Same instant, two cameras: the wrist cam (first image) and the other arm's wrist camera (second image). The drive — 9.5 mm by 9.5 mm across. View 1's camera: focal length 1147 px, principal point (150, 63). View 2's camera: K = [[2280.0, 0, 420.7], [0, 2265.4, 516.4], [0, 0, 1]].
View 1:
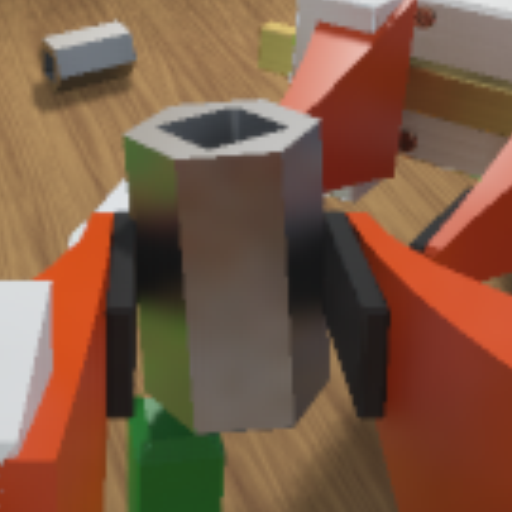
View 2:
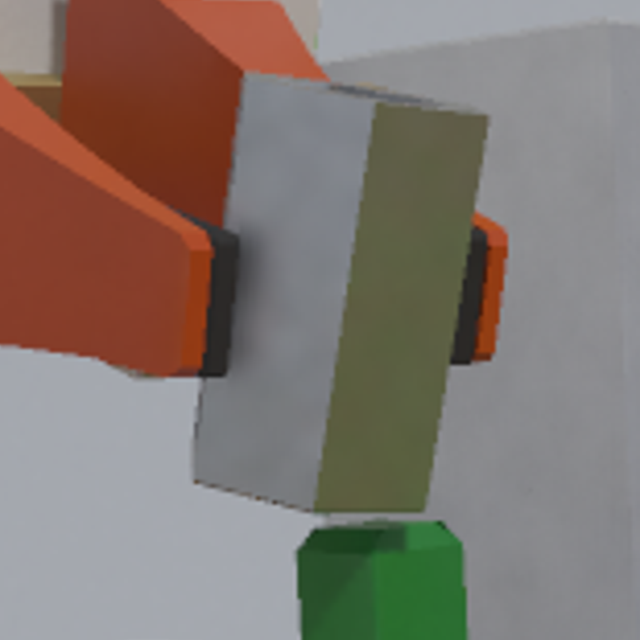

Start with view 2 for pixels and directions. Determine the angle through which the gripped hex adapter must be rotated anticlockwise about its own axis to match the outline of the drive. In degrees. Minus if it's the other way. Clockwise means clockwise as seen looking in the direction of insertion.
-23
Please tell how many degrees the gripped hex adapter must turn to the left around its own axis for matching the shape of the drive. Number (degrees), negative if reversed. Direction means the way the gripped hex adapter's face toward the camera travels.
23
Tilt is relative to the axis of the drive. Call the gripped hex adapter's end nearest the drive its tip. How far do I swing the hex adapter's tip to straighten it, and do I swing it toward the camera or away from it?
9°, toward the camera
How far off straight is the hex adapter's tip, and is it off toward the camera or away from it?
9°, away from the camera
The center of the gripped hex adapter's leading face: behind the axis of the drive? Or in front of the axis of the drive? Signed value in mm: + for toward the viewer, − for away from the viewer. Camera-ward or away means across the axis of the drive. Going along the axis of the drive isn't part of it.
3.9
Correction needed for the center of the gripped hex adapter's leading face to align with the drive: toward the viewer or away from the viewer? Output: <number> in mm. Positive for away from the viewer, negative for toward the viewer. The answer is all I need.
3.9
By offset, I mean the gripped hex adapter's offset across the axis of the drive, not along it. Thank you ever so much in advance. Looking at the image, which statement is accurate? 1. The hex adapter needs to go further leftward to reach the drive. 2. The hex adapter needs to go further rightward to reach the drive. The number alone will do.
2
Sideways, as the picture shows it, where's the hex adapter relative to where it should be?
Too far left
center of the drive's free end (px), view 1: (175, 416)
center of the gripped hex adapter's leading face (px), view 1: (237, 387)
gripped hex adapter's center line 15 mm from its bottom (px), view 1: (229, 257)
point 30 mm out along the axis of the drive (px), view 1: (182, 184)
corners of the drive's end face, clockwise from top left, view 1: (134, 393), (204, 386), (217, 440), (144, 447)
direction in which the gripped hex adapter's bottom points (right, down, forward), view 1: [0.07, 0.96, 0.25]
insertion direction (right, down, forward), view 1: [-0.01, 0.88, 0.48]
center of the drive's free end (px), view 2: (378, 524)
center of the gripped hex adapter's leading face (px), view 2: (305, 483)
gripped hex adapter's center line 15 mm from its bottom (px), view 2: (335, 285)
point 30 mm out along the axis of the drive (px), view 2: (355, 130)
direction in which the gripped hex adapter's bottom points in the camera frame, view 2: [-0.16, 0.96, 0.23]
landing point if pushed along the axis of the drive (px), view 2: (308, 533)
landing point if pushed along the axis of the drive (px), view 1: (236, 413)
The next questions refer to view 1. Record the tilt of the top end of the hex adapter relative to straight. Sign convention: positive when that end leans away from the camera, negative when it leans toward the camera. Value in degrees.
13°
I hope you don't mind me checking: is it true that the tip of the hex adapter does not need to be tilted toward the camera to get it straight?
Yes
